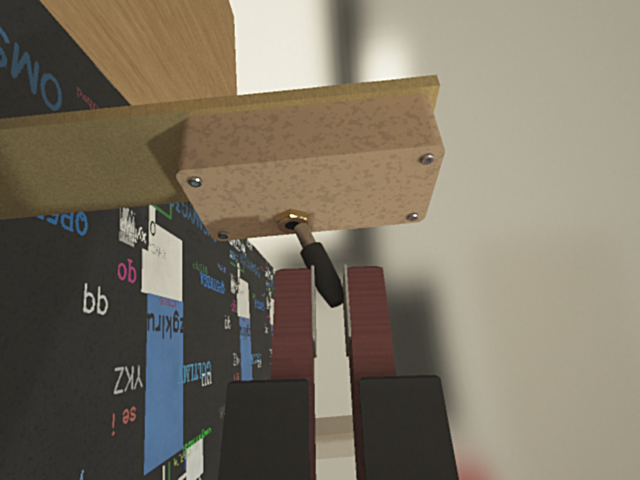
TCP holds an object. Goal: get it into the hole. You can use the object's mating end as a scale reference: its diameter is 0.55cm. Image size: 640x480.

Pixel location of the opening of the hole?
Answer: [292, 225]
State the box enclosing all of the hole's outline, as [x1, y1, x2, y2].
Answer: [284, 221, 301, 229]
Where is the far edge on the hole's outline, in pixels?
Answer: [293, 229]
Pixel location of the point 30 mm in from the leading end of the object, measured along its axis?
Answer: [333, 294]
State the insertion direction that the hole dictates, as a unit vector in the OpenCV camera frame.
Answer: [-0.07, -0.86, 0.50]
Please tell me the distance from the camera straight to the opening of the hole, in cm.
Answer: 15.3 cm
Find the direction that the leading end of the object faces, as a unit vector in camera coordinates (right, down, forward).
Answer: [-0.40, -0.78, 0.49]
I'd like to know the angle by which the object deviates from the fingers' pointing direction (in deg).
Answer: 22 degrees
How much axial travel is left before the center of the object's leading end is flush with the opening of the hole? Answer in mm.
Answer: 3 mm
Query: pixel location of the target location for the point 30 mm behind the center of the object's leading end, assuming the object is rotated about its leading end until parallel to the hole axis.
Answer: [304, 302]
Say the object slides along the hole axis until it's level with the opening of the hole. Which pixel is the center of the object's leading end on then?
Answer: [299, 220]
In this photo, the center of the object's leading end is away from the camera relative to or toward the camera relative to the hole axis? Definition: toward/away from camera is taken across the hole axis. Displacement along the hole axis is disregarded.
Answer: Toward
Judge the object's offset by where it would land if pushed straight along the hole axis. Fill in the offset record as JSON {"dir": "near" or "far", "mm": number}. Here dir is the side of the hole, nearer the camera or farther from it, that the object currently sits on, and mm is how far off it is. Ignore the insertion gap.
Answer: {"dir": "near", "mm": 3}
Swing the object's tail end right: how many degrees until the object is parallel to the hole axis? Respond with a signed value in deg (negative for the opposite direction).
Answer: -19
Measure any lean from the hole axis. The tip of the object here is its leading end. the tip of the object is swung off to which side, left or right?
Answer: left
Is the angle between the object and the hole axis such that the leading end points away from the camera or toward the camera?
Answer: Away
